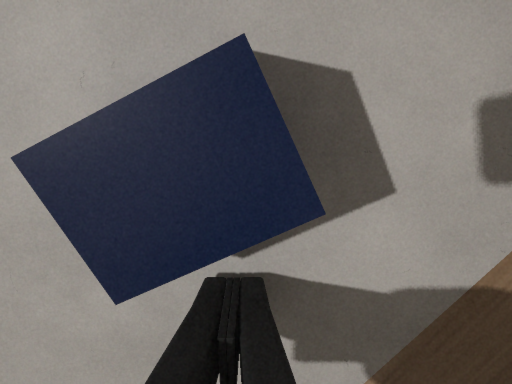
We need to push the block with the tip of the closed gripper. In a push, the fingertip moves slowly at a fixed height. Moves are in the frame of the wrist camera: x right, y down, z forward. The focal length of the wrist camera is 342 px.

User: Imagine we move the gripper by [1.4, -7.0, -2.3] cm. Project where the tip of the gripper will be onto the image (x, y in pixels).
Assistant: [273, 104]

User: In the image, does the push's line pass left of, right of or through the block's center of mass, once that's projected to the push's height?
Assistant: Right of it

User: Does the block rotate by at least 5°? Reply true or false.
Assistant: true
